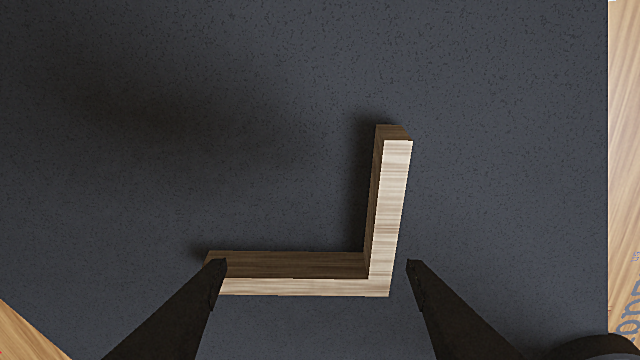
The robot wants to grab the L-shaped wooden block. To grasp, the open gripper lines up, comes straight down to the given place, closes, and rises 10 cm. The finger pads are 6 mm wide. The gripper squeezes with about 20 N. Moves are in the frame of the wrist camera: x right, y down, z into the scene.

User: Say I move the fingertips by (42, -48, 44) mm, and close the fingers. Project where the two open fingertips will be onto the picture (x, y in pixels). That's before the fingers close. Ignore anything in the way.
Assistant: (323, 158) and (459, 159)

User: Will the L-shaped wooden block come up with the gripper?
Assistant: Yes.

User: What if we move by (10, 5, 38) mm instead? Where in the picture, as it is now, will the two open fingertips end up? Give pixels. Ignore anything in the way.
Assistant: (265, 253) and (405, 254)

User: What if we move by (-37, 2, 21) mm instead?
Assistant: (164, 255) and (320, 256)

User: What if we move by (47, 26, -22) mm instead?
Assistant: (339, 351) and (551, 352)
